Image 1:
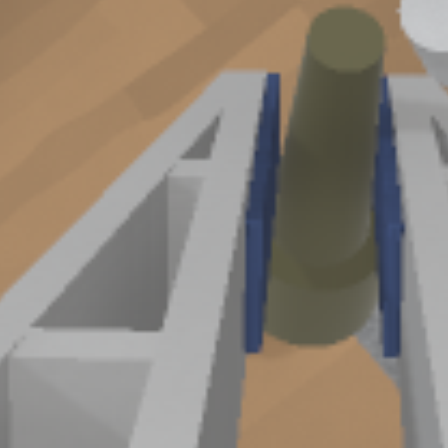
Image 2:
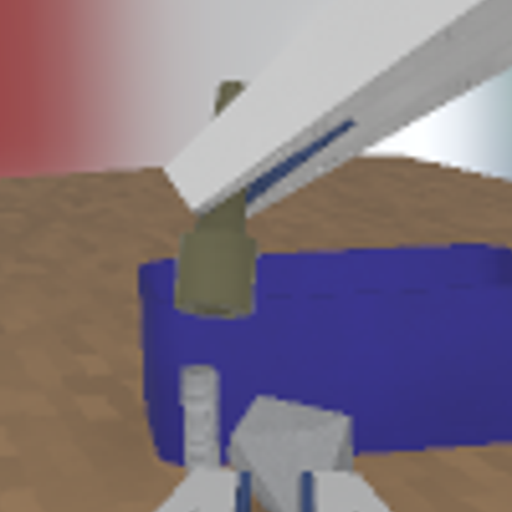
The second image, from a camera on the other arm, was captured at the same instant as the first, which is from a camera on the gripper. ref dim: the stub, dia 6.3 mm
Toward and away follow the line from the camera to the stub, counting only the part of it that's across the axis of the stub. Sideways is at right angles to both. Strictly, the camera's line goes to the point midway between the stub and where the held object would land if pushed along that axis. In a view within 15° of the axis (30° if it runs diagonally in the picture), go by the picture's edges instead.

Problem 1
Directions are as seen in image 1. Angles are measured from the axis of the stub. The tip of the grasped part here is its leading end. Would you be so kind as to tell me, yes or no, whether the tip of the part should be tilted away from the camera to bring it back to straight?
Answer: No

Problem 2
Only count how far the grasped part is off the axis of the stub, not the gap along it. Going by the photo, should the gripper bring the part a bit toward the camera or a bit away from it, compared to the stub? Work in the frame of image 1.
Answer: A bit away from the camera, 2.0 mm.

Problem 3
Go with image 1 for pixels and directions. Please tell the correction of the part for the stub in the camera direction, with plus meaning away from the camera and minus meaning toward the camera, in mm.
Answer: +2.0 mm

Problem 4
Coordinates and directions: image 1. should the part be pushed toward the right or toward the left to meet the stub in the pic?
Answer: toward the right

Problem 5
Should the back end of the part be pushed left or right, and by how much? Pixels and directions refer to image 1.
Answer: Left, 19°

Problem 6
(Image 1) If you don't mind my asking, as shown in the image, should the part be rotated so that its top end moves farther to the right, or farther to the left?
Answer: Its top end should move 19° farther to the left.
